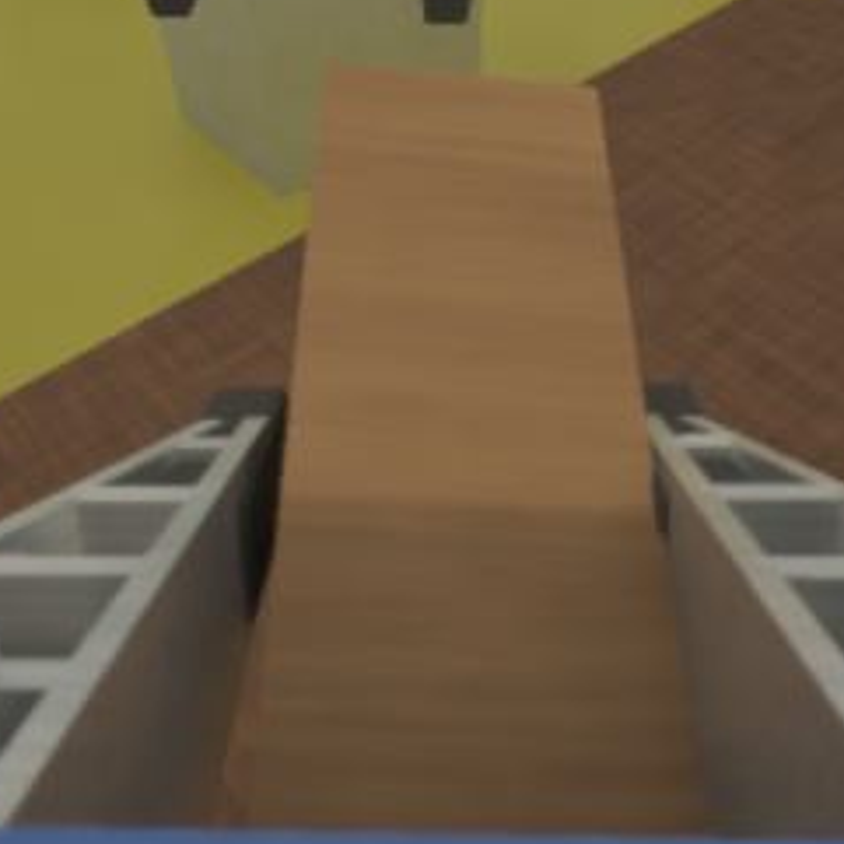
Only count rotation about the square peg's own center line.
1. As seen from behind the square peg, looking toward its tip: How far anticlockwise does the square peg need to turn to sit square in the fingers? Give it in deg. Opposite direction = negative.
+9
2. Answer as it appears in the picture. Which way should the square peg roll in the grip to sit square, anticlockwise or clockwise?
Anticlockwise
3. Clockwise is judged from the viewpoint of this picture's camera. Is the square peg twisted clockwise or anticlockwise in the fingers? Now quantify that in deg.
Clockwise, 9°
